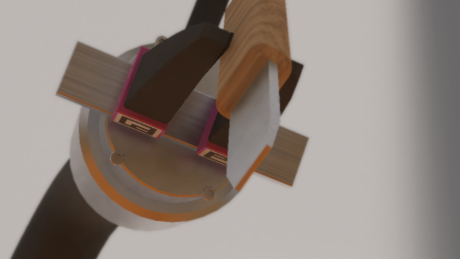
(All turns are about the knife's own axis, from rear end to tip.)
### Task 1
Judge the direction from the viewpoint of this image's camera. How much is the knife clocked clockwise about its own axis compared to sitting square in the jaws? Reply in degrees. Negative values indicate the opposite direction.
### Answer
+8.6
